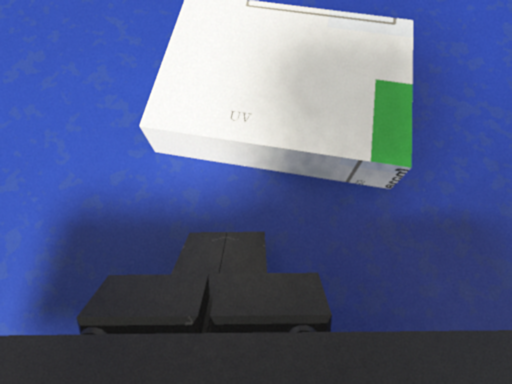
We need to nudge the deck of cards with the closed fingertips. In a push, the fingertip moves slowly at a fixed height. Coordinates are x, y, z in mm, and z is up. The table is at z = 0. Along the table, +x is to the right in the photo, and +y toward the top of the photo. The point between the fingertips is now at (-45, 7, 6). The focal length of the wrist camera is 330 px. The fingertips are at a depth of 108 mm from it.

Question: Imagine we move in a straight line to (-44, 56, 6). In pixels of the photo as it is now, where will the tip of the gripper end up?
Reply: (235, 124)

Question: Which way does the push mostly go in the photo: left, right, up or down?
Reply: up

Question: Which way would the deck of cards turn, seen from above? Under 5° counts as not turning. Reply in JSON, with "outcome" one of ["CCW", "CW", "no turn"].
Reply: {"outcome": "CW"}

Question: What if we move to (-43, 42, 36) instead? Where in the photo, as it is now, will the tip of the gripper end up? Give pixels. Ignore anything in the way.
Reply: (230, 107)
